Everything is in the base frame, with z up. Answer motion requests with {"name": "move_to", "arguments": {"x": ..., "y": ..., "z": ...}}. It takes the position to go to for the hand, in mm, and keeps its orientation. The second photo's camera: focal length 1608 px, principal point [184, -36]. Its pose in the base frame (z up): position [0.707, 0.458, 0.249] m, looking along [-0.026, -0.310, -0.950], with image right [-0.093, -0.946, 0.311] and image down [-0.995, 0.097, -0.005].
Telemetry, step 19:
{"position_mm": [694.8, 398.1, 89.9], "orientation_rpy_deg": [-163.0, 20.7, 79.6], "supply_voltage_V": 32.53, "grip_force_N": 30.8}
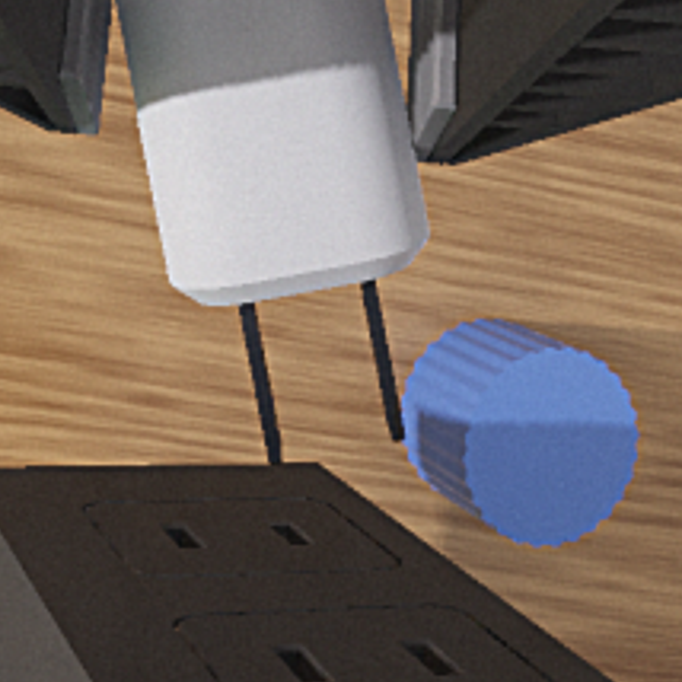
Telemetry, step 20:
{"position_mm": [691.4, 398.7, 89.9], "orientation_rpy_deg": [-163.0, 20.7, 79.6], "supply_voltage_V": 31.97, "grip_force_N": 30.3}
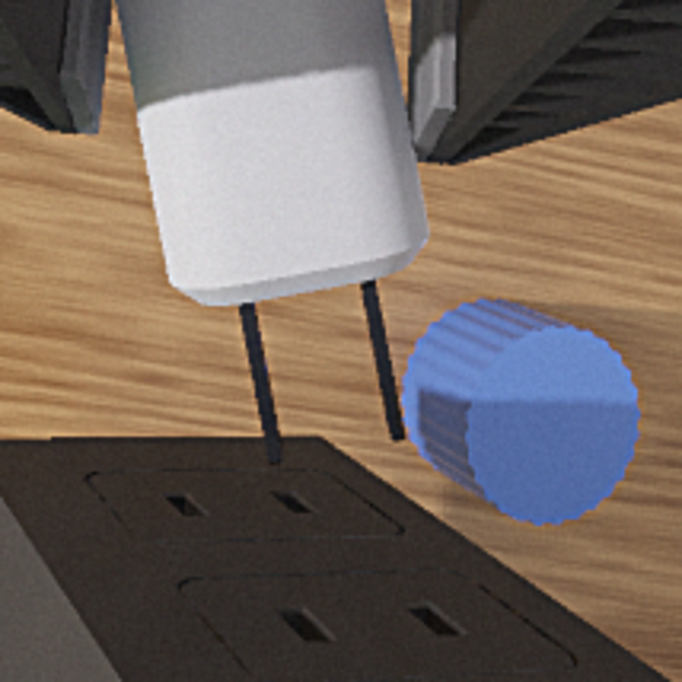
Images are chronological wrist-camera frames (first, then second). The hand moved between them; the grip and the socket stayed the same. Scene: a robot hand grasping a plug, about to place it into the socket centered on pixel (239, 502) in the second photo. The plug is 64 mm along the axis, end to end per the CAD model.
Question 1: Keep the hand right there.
{"name": "move_to", "arguments": {"x": 691.4, "y": 398.7, "z": 89.9}}

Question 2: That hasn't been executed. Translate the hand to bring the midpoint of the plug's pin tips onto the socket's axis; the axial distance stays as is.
{"name": "move_to", "arguments": {"x": 692.3, "y": 403.6, "z": 76.9}}
